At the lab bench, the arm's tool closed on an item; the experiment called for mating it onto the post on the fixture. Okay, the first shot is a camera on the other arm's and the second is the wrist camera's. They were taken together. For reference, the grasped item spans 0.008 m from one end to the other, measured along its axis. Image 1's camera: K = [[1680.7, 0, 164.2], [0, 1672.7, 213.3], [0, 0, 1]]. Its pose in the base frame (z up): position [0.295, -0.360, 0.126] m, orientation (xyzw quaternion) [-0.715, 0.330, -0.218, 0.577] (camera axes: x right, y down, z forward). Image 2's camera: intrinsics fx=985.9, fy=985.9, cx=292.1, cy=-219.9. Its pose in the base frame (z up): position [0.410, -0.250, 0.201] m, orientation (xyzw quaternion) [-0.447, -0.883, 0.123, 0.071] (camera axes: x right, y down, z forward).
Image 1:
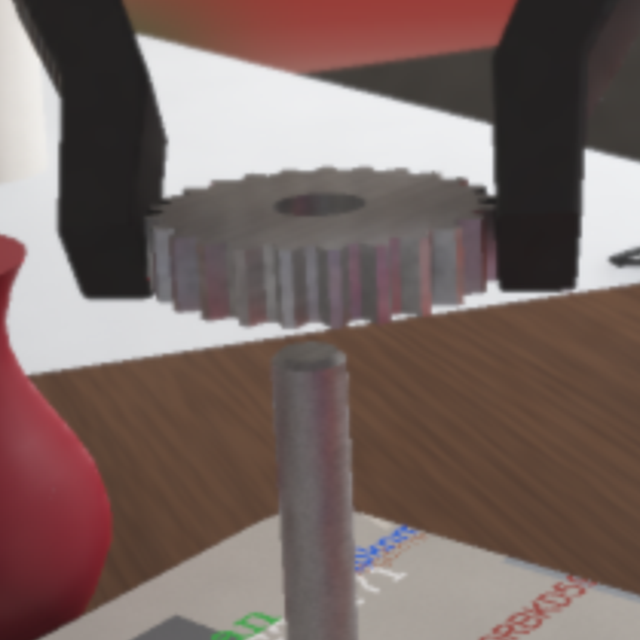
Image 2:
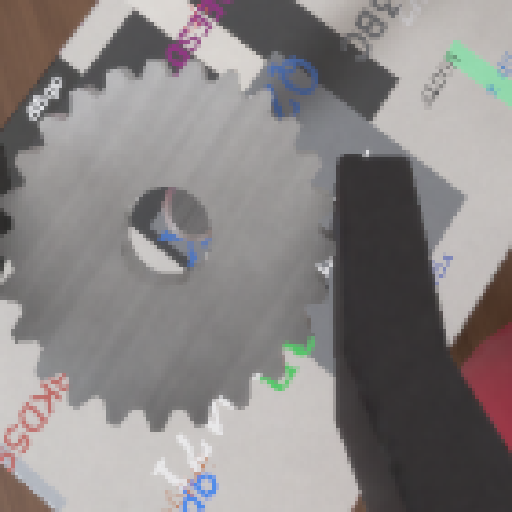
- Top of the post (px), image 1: [307, 351]
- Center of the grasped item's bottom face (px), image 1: [322, 275]
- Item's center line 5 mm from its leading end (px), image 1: [320, 231]
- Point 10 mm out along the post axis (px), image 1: [303, 263]
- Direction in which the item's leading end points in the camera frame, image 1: [0.07, 0.97, 0.24]
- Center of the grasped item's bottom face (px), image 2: [172, 225]
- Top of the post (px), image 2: [195, 207]
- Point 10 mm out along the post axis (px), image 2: [188, 219]
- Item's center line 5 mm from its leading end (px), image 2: [168, 232]
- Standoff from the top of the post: 8 mm
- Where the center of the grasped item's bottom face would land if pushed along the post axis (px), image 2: [179, 215]
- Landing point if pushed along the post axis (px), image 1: [325, 348]
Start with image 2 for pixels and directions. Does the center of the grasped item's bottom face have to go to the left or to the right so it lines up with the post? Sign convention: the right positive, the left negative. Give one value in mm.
2
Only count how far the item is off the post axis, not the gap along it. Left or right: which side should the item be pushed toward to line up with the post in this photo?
right
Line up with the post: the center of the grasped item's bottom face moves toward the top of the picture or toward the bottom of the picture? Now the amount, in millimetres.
Up, 1 mm
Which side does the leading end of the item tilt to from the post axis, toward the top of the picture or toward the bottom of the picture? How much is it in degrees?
0.0°
